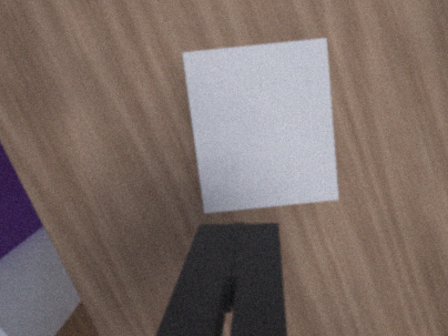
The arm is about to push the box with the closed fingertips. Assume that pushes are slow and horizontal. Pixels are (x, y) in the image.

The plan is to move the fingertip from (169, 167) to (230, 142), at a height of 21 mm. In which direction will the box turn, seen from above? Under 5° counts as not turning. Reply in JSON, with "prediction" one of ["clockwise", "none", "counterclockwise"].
{"prediction": "none"}
